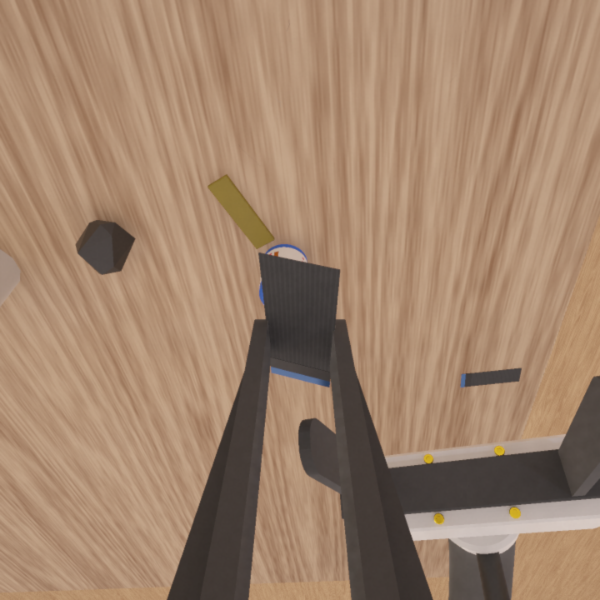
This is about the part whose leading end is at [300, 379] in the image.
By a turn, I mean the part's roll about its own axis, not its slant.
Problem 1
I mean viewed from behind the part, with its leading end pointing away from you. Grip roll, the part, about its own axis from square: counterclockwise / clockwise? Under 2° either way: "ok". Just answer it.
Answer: Clockwise

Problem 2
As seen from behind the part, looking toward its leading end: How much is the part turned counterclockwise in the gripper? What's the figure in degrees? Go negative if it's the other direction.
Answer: -16

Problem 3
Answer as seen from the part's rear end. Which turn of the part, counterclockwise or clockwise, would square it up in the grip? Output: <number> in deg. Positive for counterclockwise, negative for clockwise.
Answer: +16
